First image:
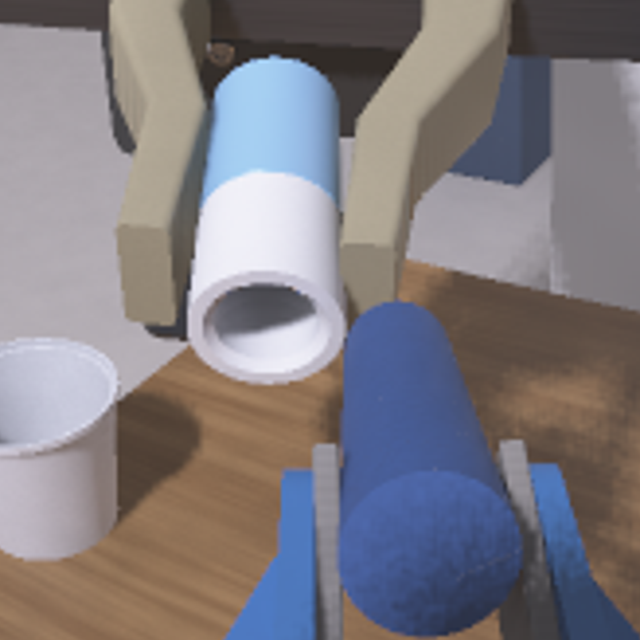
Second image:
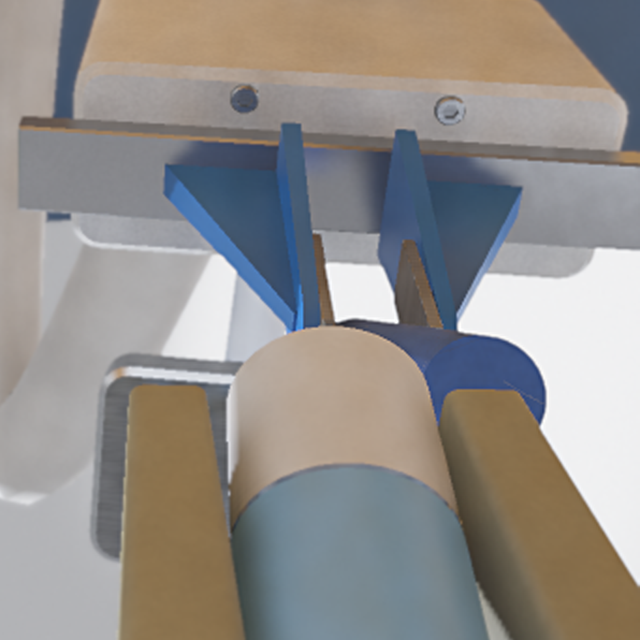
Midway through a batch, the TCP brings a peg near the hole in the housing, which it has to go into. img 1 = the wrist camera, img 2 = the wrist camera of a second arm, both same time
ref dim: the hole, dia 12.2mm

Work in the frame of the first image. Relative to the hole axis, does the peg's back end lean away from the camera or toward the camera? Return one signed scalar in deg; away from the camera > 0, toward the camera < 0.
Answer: -33.0

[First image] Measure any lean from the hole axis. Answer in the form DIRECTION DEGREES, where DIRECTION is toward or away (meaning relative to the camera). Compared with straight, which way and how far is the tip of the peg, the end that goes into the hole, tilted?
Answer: away 33.0

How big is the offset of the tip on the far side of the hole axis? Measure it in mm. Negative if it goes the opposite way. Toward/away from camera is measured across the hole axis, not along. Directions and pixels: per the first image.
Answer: 0

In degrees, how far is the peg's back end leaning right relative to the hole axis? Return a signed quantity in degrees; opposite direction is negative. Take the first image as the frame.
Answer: -1.1

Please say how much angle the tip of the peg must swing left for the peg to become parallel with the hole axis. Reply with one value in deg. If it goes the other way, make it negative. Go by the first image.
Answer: 1.1

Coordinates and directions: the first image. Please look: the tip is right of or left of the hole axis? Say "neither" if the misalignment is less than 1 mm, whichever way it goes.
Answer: right

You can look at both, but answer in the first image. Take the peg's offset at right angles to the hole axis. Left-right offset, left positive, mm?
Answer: -15 mm
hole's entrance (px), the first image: [265, 329]
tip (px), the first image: [397, 352]
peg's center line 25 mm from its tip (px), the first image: [406, 409]
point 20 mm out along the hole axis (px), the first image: [259, 464]
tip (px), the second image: [483, 397]
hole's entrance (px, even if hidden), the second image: [327, 408]
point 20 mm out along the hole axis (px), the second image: [312, 288]
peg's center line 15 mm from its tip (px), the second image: [441, 384]
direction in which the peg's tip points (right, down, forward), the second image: [-0.06, -0.05, -1.00]
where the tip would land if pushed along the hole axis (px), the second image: [491, 426]
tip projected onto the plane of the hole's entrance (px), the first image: [395, 326]
